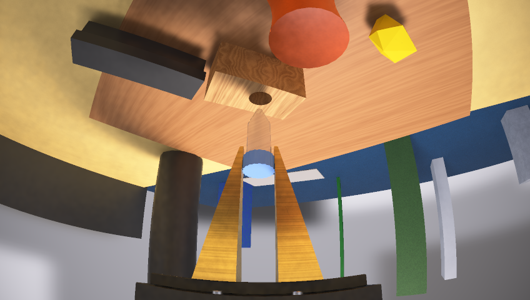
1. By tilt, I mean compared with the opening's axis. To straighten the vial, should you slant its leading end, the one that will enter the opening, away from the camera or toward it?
toward
